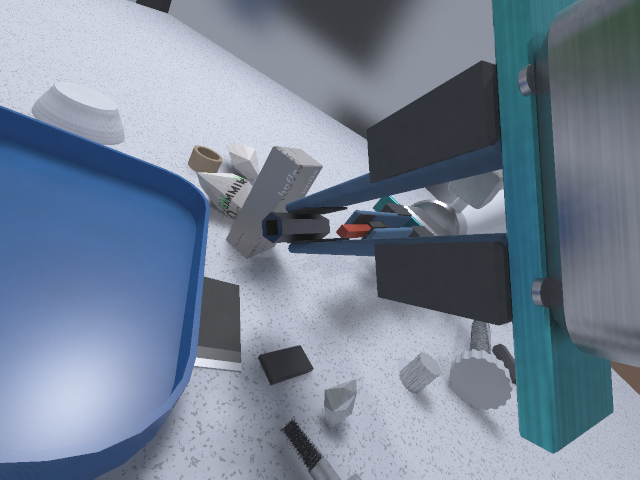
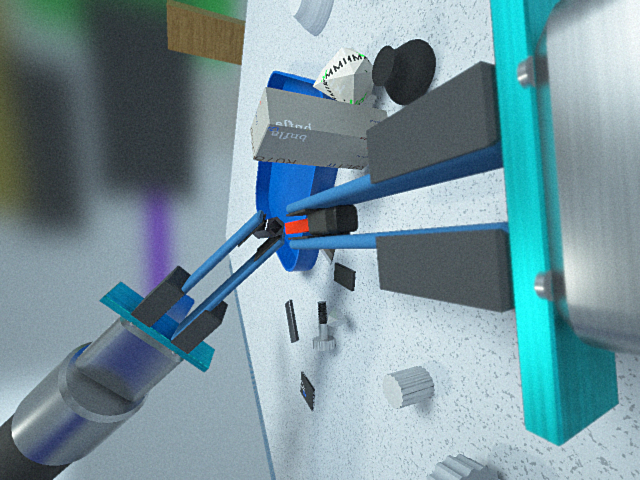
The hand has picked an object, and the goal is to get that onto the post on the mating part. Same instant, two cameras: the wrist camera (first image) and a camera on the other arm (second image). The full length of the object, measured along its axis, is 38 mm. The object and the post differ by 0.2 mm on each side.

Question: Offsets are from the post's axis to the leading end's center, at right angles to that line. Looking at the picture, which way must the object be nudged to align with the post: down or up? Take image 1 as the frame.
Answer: Down
